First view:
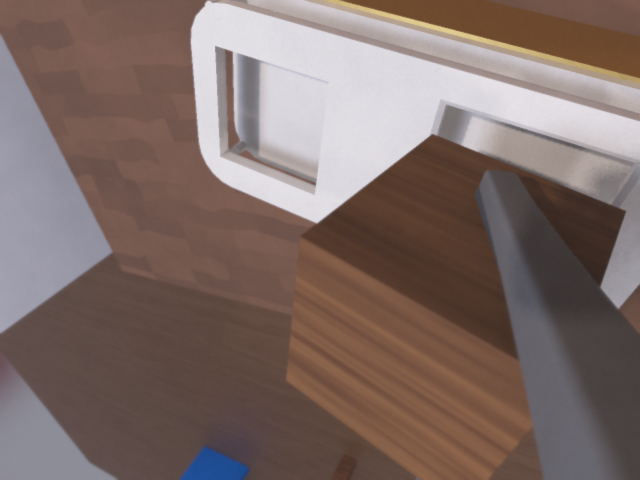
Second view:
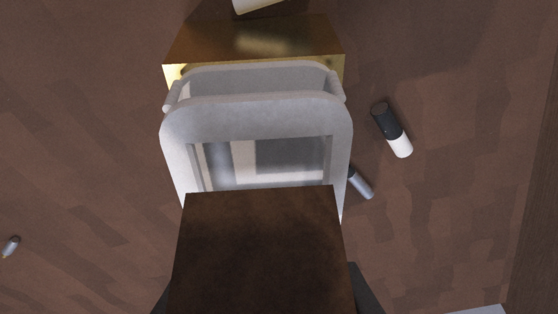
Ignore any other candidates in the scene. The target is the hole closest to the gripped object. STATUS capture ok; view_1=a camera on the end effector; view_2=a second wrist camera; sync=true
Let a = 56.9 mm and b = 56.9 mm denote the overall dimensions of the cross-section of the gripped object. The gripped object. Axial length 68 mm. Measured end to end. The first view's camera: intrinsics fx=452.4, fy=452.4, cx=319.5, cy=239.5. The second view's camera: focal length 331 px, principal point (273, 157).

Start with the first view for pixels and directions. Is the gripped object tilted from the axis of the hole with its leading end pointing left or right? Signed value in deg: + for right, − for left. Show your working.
Leading end at (487, 242)
50 mm back along its center line: (419, 336)
If it were straight, that would be at (445, 351)
The difference has a component of 29.5 px left
At about 4.1 px/mm, that's 29.5 / 4.1 = 7.2 mm
Its back end leans asin(7.2 / 50) = 8° that way, so its leading end points right
Answer: +8
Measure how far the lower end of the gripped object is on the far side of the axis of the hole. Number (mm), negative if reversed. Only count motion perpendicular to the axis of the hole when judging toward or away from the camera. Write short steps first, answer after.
The first view: leading end at (487, 242), hole at (500, 209)
The second view: leading end at (264, 225), hole at (263, 190)
Let g be the gap along the axis, d the offset away from the first view's camera, and s the offset to the right in the first view
s ≈ -0.1 mm
In the first view it looks 11.4 mm out along the axis: 0.53 g + 0.85 d = 11.4
In the second view it looks 15.7 mm out along the axis: 0.72 g - 0.08 d - 0.68 s = 15.7
Solving: g = 21.7 mm, d = -0.1 mm
Answer: -0.1
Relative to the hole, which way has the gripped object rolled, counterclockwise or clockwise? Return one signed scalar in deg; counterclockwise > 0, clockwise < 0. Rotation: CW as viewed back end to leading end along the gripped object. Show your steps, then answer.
Across its leading end, its midline runs from (411, 206) to (575, 284)
Matched to the hole, that would run from (411, 205) to (575, 285)
So it's rolled about 1° counterclockwise
Answer: +1
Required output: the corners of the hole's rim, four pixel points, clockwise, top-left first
(444, 106), (638, 166), (549, 299), (403, 239)
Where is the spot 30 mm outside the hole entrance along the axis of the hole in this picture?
(482, 257)
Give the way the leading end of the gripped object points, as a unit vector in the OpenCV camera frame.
[0.59, -0.48, 0.65]
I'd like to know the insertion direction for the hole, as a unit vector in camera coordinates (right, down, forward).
[0.47, -0.55, 0.69]
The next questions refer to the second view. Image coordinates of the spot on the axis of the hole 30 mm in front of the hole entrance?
(264, 240)
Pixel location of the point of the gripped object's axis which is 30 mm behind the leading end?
(265, 293)
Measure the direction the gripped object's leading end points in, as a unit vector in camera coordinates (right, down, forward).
[-0.03, -0.76, 0.65]
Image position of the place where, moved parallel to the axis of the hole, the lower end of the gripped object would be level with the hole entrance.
(263, 190)
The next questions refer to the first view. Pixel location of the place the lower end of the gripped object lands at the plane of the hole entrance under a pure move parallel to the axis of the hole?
(500, 209)
